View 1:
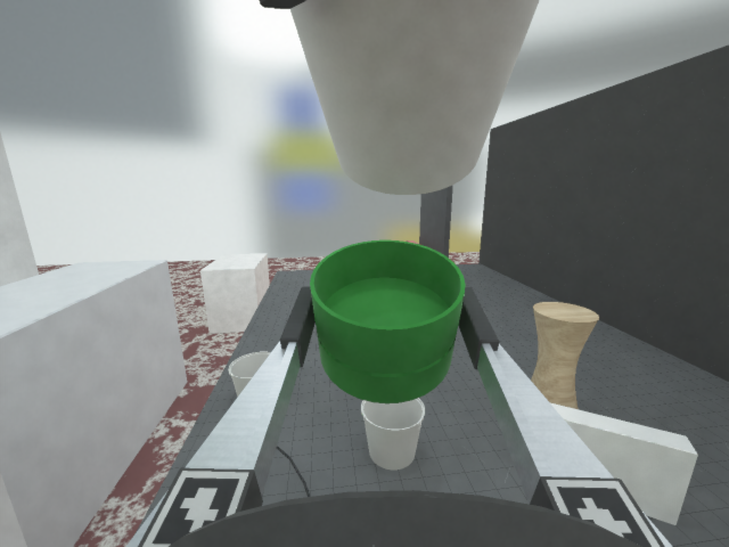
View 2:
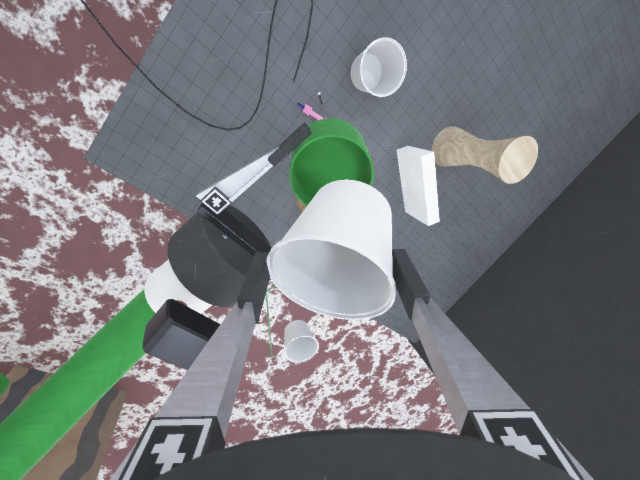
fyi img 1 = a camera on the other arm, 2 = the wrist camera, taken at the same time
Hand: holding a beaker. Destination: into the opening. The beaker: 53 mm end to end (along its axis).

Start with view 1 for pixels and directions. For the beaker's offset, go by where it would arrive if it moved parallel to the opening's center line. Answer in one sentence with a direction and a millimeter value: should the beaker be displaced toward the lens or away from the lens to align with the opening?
It should be displaced 7.6 mm toward the lens.

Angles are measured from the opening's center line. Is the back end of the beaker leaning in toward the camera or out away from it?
toward

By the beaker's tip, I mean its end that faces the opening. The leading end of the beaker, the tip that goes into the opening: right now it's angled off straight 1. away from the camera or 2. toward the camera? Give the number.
1
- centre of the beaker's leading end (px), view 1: (407, 149)
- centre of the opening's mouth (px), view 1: (386, 276)
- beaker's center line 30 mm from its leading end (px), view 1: (409, 47)
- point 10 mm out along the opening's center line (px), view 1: (386, 254)
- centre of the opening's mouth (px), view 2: (331, 177)
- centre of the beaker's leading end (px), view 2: (351, 213)
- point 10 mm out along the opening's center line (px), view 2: (332, 183)
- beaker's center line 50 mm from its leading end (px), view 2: (329, 279)
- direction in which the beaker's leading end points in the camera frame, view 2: [0.28, -0.71, 0.64]
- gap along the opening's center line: 4.76 cm
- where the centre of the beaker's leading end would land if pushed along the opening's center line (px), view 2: (344, 178)
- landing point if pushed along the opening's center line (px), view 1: (401, 266)

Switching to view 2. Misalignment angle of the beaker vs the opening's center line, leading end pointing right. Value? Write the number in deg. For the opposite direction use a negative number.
19

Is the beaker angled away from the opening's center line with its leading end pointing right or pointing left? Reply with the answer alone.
right
